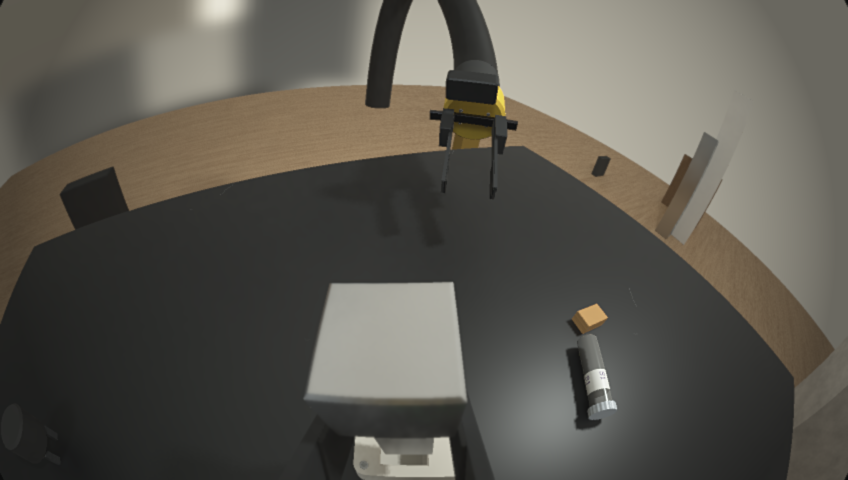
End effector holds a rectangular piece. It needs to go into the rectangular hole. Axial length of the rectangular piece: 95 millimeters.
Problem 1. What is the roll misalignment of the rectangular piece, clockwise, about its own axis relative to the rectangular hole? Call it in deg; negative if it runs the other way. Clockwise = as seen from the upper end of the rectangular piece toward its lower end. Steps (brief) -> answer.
Across its lower end, its midline runs from (385, 439) to (432, 439)
Matched to the rectangular hole, that would run from (385, 439) to (432, 439)
So it's rolled about 0°
=> 0

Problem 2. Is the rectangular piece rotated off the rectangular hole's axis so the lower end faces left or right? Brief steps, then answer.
Lower end at (408, 439)
50 mm back along its center line: (401, 406)
If it were straight, that would be at (424, 406)
The difference has a component of 23.0 px left
At about 3.05 px/mm, that's 23.0 / 3.05 = 7.5 mm
Its upper end leans asin(7.5 / 50) = 9° that way, so its lower end points right
=> right
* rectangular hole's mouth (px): (404, 449)
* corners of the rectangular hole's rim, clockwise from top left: (381, 432), (426, 434), (427, 465), (380, 463)
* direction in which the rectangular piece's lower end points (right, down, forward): [0.01, 0.78, 0.63]

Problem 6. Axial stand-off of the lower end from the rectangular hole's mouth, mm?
Can't tell exactly from nearly end-on: about 8 to 26 mm. A look from the side would help.
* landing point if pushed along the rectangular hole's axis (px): (404, 448)
